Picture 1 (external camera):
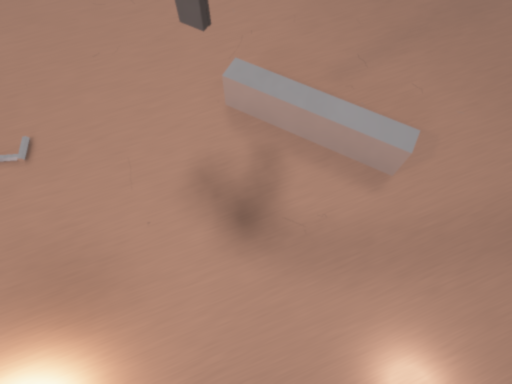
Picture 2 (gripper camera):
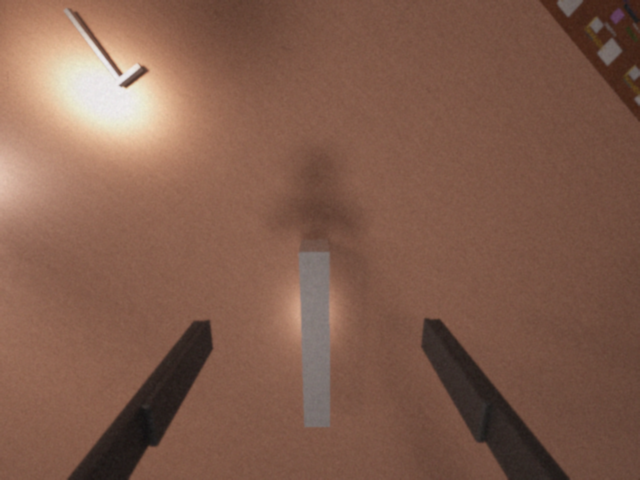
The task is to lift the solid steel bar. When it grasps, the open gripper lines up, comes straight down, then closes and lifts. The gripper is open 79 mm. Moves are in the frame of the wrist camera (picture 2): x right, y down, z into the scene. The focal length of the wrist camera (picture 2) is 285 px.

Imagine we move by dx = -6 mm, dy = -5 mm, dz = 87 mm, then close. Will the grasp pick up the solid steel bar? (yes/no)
yes

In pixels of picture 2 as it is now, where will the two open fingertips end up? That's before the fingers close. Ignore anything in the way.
[251, 284] and [366, 284]

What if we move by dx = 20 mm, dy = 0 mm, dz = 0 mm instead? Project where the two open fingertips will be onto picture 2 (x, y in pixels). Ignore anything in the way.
[264, 334] and [473, 332]

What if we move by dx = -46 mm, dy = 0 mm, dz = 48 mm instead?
[160, 305] and [306, 304]

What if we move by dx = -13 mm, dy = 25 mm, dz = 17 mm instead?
[198, 377] and [379, 375]

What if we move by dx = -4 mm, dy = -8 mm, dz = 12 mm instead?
[212, 304] and [401, 303]

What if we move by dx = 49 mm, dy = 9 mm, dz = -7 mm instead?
[343, 366] and [565, 364]

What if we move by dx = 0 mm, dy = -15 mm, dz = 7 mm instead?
[218, 291] and [415, 290]

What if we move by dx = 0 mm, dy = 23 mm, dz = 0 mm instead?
[212, 396] and [421, 394]

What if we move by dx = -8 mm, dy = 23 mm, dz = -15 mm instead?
[170, 419] and [413, 417]
